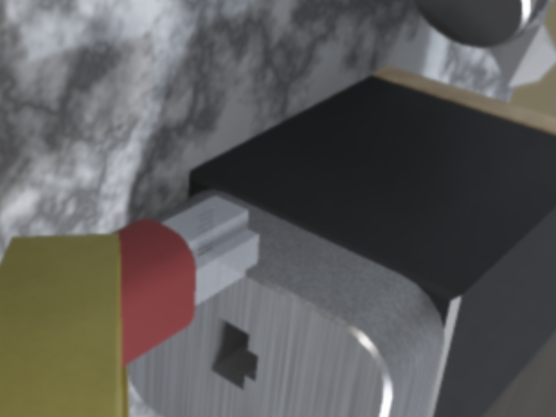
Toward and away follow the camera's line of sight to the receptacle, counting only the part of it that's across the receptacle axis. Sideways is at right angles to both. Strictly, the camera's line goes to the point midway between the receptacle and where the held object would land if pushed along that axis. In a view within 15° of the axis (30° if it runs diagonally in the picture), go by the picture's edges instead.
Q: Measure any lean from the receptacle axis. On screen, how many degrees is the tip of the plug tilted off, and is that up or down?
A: 2°, down

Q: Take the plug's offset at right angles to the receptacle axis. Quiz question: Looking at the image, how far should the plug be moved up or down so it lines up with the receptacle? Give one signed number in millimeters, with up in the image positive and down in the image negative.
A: -15 mm

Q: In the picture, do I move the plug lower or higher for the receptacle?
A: Move it lower in the picture.

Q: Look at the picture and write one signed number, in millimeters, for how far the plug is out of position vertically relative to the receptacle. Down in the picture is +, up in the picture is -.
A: -15 mm

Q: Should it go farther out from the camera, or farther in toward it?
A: Farther out from the camera, 21 mm.

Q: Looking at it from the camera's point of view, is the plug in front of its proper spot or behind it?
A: front
